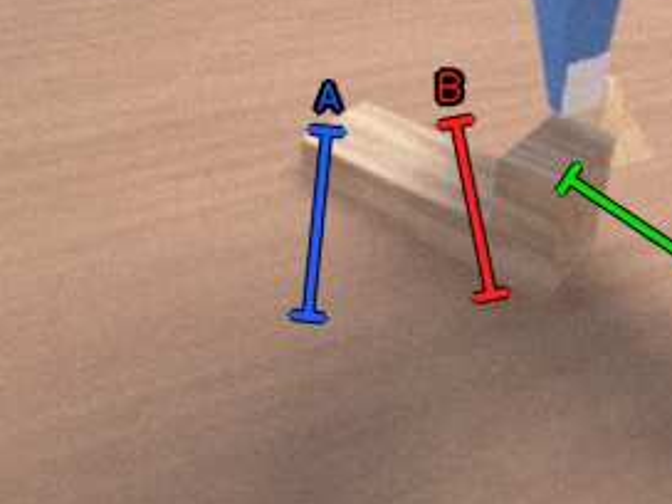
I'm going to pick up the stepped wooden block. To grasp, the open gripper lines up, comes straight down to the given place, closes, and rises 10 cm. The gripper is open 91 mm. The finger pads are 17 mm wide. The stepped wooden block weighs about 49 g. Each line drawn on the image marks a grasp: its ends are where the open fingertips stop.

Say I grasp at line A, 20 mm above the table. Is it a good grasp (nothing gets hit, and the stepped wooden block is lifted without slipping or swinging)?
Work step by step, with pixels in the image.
Open fingertips: (307, 316) and (326, 130)
Way in: clear.
Between the pads: nothing. They close 2 mm short of it.
Answer: No.
